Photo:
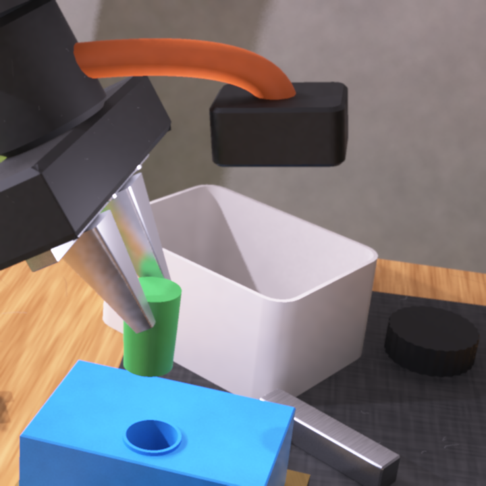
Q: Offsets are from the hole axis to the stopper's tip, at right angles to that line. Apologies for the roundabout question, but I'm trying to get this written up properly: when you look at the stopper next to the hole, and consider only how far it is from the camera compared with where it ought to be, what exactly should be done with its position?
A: Move it closer to the camera
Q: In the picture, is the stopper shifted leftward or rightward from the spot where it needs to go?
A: It's shifted leftward.
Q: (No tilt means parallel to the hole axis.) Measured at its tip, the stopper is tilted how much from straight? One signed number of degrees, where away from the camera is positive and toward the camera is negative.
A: -2°
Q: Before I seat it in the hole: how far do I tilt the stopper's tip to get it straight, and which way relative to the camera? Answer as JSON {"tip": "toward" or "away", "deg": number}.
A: {"tip": "away", "deg": 2}
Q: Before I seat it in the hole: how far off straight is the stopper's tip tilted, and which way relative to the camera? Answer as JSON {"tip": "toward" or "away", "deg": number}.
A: {"tip": "toward", "deg": 2}
